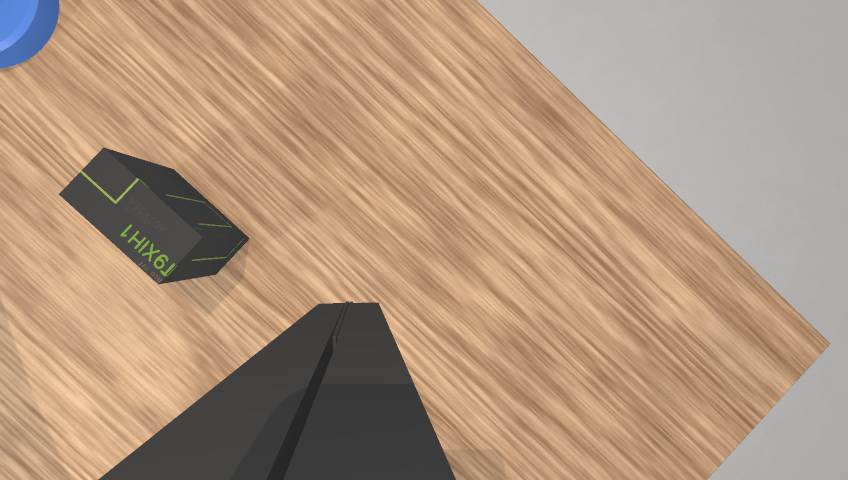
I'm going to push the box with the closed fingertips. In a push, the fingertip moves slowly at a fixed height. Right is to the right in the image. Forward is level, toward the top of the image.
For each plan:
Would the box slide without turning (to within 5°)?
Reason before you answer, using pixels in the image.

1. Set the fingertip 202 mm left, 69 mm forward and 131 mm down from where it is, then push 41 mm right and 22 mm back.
Center of mass: (167, 219)
Path: (26, 156) to (99, 194)
The line of the push goes through the center of mass.
That leaves almost no lever to turn it.
Answer: Yes
